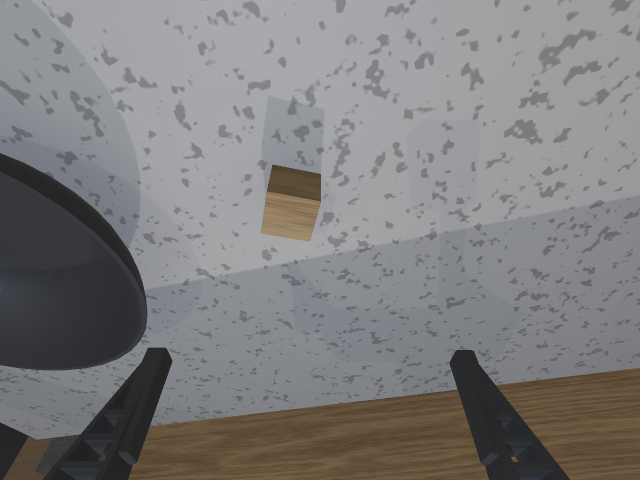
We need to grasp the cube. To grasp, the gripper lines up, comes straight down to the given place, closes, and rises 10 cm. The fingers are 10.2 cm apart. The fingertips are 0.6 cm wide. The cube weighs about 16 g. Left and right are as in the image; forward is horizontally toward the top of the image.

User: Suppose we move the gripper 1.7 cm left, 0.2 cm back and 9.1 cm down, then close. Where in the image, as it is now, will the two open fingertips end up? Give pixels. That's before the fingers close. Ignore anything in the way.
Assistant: (194, 211) and (374, 214)

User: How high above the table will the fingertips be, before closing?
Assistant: 2.7 cm

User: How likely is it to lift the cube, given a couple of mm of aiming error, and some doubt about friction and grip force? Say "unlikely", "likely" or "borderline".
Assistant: borderline

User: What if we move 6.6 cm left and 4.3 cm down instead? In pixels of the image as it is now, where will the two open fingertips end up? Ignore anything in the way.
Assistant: (54, 269) and (279, 272)

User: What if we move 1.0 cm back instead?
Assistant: (178, 368) and (445, 370)
